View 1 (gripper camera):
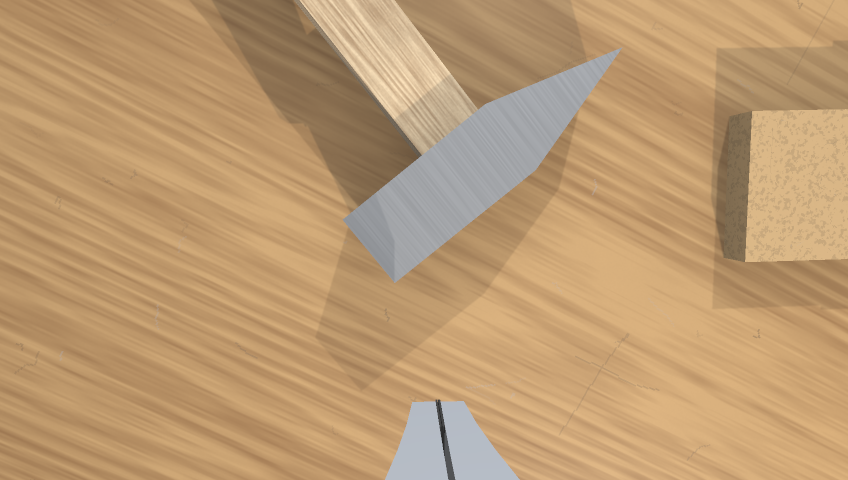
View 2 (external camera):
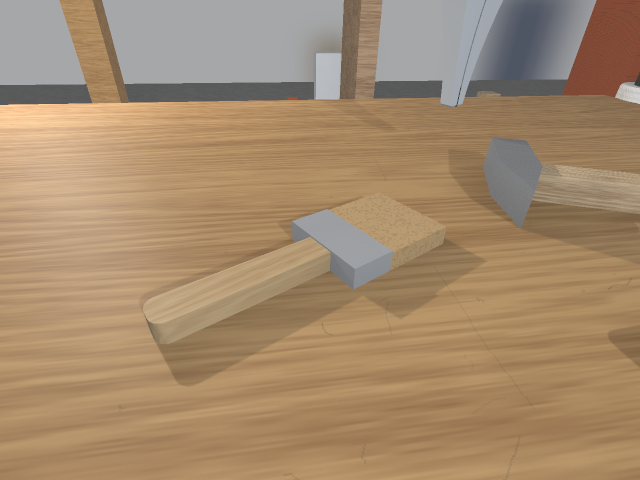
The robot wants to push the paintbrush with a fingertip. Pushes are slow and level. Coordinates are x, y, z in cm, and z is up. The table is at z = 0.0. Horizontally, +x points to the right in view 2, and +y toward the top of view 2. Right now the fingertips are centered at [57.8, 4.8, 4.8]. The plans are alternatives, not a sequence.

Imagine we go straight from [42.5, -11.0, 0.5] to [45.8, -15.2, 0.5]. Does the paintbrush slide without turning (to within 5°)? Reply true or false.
false

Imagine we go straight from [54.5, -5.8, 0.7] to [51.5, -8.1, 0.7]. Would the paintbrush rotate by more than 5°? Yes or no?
No

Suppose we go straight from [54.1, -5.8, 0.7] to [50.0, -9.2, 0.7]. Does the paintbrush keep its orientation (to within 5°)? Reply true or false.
true

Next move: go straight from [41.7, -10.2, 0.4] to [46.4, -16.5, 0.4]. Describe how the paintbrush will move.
It slides, and turns counterclockwise by about 35° (seen from above).

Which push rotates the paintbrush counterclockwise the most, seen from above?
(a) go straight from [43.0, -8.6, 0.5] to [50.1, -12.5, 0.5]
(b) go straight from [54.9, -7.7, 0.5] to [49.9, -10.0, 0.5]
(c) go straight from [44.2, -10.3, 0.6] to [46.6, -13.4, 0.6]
(c)

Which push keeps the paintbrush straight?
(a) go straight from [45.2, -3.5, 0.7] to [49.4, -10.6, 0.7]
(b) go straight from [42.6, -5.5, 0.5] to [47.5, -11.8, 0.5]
(b)

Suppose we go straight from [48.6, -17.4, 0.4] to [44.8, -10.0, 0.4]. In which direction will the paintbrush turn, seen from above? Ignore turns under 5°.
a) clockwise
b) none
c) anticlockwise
a

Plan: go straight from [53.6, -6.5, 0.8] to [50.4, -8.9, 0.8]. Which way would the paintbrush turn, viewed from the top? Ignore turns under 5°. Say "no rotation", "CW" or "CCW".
no rotation

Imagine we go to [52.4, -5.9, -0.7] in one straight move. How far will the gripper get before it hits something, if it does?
About 11.6 cm
